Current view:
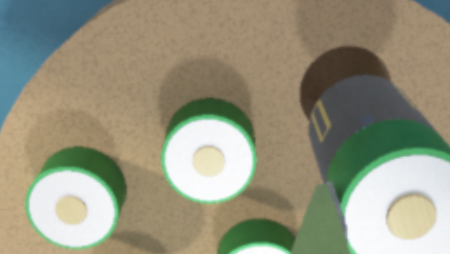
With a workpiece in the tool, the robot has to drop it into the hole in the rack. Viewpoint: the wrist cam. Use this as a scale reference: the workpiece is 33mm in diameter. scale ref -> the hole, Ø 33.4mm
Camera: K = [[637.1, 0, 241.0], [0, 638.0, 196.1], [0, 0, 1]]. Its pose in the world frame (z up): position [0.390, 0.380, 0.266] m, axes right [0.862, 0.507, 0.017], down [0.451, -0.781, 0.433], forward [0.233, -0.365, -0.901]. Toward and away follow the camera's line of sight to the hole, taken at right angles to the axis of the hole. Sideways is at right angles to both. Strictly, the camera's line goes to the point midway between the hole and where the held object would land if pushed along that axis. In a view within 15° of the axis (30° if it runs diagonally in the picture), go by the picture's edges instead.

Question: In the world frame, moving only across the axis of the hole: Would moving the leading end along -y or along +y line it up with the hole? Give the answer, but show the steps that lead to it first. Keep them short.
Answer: Move right ≈ 1.2 mm, along [0.47, 0.88, 0.00]
Move to the far side ≈ -0.7 mm, along [0.88, -0.47, 0.00]
y: 1.2 × 0.88 + -0.7 × -0.47 = 1.4 mm
Answer: +y

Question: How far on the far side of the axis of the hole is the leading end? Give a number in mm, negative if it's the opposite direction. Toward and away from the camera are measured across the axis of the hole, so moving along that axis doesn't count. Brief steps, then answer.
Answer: Leading end at (360, 126), hole at (345, 92)
Gap along the axis ≈ 33.4 mm
Pushed straight in, it lands at (343, 95)
Its miss has a component of 1.7 px to the far side
Scale that way ≈ 2.62 px/mm
Offset = 1.7 / 2.62 = 0.6 mm
Answer: 0.6

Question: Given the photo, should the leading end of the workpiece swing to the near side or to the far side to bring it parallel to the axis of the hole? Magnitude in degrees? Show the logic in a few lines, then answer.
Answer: Leading end at (360, 126)
50 mm back along its center line: (398, 195)
If it were straight, that would be at (398, 195)
The difference has a component of 0.0 px to the near side
At about 3.61 px/mm, that's 0.0 / 3.61 = 0.0 mm
Its back end leans asin(0.0 / 50) = 0° that way
Answer: 0 deg

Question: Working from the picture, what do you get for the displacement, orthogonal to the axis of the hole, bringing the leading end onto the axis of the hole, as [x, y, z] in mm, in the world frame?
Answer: [0.0, 1.4, 0.0]

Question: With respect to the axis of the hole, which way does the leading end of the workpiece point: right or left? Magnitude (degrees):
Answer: 0 deg

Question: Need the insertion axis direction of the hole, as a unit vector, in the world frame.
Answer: [0.00, 0.00, -1.00]
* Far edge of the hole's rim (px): (366, 129)
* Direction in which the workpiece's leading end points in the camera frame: [-0.02, -0.43, 0.90]
